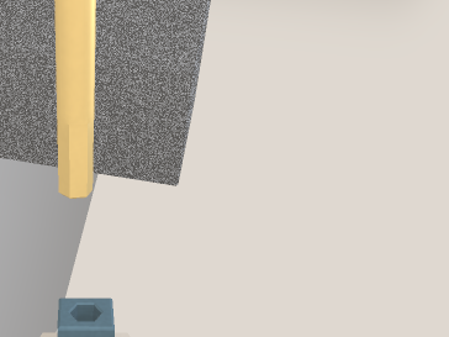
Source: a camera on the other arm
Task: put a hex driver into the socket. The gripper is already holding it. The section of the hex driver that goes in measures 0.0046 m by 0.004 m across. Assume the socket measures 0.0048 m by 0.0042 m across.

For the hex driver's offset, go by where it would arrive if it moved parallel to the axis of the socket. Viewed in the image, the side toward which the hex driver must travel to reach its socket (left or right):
Right
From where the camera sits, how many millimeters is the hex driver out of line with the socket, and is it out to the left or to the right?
1.5 mm, to the left
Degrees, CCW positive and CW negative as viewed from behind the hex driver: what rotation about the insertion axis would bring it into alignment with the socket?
-10.6°
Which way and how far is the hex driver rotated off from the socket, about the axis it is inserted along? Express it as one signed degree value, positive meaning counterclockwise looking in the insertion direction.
+10.6°
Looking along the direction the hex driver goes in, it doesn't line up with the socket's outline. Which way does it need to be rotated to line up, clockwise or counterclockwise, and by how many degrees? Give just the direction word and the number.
clockwise 10.6
